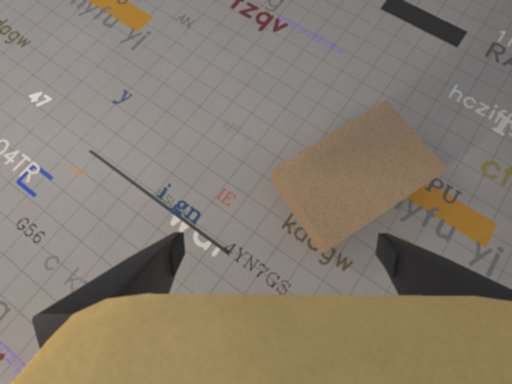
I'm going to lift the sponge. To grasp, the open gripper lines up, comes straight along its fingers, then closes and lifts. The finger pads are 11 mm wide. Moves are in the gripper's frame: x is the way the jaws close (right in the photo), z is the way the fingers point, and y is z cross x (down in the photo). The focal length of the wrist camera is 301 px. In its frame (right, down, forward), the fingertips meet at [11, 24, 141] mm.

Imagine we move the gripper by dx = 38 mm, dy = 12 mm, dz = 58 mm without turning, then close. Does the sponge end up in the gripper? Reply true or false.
false

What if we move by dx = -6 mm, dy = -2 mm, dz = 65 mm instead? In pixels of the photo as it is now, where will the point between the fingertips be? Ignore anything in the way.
[265, 194]

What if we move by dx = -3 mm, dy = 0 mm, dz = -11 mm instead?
[275, 254]

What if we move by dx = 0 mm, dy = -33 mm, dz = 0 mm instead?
[282, 175]

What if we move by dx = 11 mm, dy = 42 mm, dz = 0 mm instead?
[300, 317]

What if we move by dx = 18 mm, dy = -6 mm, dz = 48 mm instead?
[304, 197]

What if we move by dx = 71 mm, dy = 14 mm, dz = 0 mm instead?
[426, 269]

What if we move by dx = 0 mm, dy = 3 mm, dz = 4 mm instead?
[279, 245]
